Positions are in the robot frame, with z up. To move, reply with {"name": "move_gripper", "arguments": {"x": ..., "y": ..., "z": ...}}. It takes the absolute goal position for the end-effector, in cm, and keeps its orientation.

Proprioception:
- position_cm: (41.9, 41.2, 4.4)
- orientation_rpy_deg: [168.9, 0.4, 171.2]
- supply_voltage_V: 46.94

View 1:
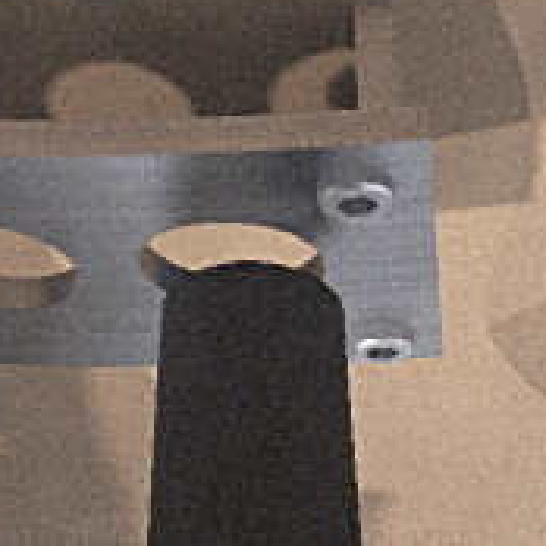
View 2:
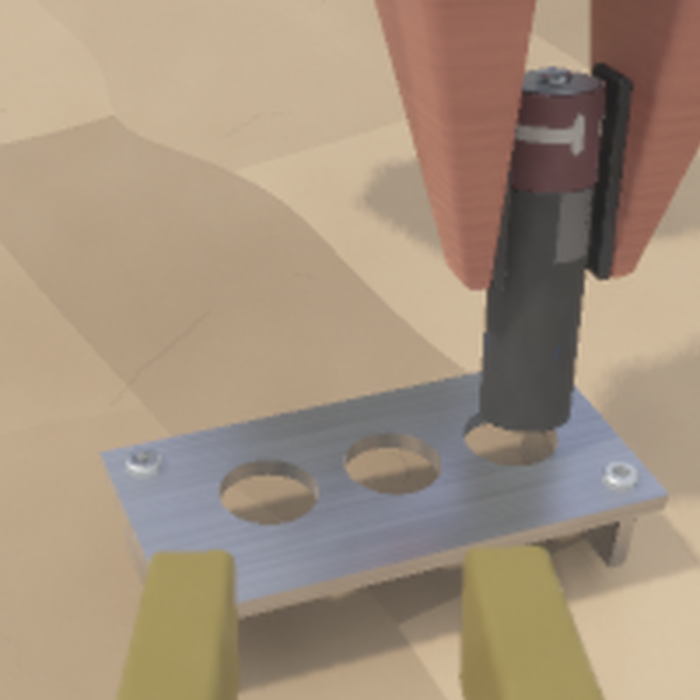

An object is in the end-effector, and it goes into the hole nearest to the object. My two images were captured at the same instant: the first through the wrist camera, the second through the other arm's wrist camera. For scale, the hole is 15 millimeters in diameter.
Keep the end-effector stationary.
{"name": "move_gripper", "arguments": {"x": 41.9, "y": 41.2, "z": 4.4}}

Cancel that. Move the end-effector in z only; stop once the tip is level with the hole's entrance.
{"name": "move_gripper", "arguments": {"x": 41.9, "y": 41.2, "z": 4.0}}

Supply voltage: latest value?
46.94 V
